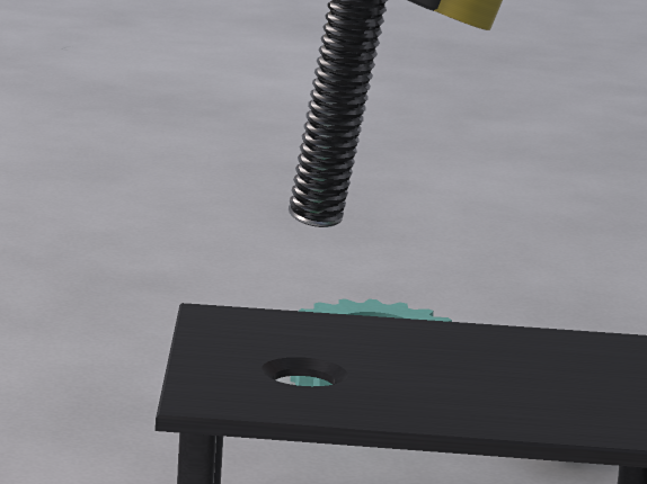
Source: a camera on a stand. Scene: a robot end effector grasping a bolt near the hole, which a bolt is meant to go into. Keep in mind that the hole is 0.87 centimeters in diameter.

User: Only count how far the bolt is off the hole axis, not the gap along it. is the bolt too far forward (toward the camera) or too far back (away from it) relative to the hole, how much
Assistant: too far back, 4 mm
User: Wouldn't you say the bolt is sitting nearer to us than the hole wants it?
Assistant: No
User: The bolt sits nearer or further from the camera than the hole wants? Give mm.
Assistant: Further, 4 mm.
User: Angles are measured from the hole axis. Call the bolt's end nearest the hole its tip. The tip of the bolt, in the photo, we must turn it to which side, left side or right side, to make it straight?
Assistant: right
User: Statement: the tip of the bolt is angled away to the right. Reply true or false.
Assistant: false
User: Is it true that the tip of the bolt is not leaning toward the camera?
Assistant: Yes
